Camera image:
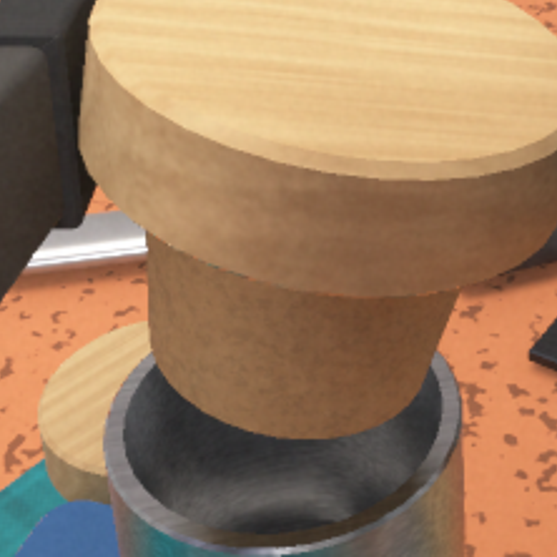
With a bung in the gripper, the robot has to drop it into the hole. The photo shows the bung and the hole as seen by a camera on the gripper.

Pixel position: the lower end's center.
x=290, y=336
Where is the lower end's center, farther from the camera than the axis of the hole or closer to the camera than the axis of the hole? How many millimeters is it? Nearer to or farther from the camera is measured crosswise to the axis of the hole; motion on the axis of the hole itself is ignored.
Closer, 2 mm
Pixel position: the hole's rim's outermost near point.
x=293, y=531
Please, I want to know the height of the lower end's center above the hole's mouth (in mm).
11 mm
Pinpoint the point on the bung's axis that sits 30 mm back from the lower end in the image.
x=338, y=75
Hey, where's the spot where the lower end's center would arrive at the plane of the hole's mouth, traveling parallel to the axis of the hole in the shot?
x=297, y=421
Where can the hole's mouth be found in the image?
x=284, y=407
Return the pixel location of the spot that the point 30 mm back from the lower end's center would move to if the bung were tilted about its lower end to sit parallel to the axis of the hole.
x=268, y=72
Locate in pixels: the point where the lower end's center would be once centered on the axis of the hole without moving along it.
x=276, y=323
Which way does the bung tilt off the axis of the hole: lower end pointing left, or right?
Left
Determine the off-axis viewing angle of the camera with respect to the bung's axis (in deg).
52 degrees
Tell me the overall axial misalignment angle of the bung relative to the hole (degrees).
12 degrees
